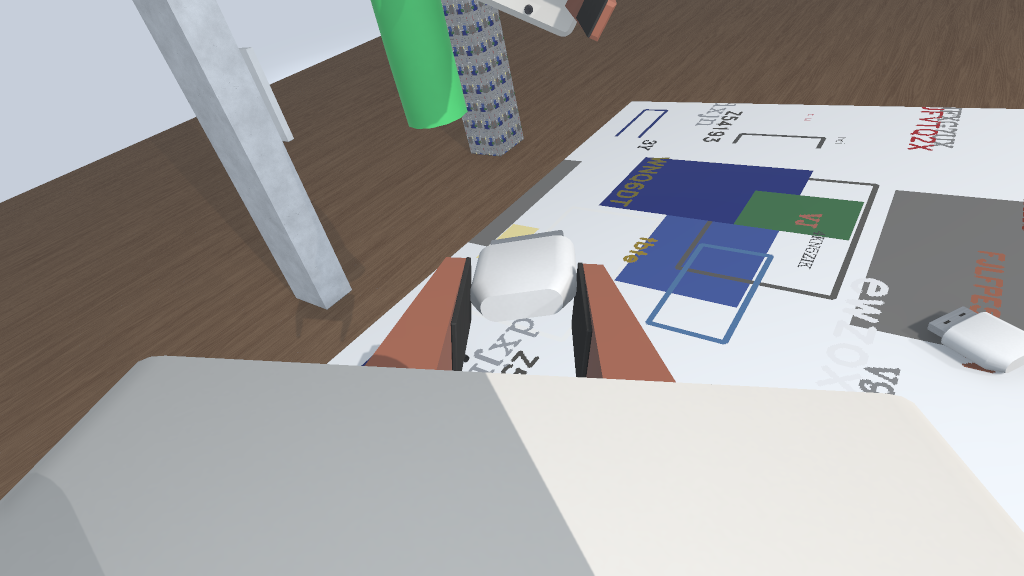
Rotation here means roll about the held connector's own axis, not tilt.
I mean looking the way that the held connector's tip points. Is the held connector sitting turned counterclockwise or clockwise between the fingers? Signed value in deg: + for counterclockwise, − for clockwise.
+13.2
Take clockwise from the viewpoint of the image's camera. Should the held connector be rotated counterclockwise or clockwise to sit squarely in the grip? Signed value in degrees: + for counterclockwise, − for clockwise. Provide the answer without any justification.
-13.2
